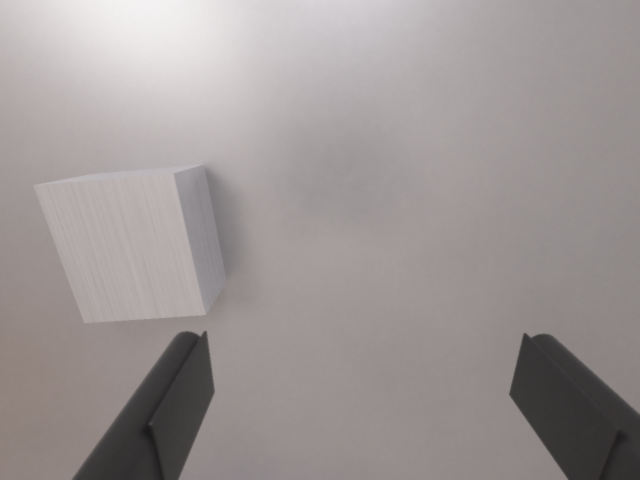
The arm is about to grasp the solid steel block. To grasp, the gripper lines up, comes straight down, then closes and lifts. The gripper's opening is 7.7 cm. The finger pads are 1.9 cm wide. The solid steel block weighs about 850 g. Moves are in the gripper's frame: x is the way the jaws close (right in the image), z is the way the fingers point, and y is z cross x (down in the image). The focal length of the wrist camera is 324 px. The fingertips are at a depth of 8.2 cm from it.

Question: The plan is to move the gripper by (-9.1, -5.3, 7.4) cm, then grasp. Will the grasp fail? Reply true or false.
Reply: true

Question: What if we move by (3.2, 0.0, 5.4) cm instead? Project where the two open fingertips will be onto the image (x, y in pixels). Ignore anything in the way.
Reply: (331, 273) and (520, 274)

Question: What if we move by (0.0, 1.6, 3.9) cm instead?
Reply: (248, 328) and (450, 330)
